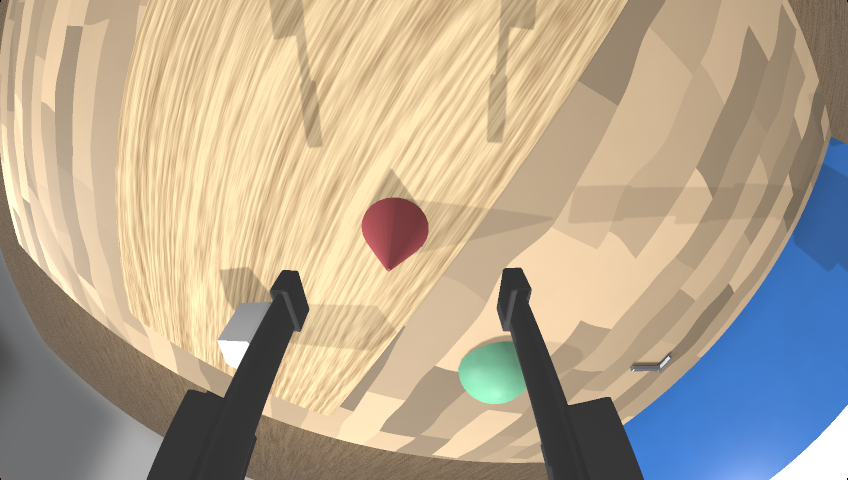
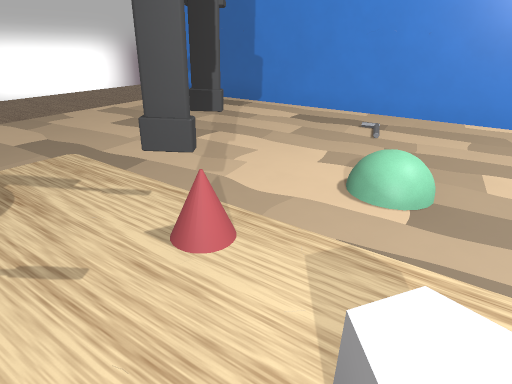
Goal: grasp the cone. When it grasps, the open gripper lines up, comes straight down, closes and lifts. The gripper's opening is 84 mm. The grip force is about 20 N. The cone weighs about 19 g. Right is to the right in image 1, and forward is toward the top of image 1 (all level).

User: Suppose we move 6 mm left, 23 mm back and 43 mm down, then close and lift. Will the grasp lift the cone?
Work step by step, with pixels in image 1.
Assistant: Open fingertips: [324, 275] and [467, 274]
Their height above the table: 25 mm
Way in: clear.
The fingers overlap it by 4 mm from their tips.
They only catch its edge, so the first finger pushes it aside.
Answer: No.
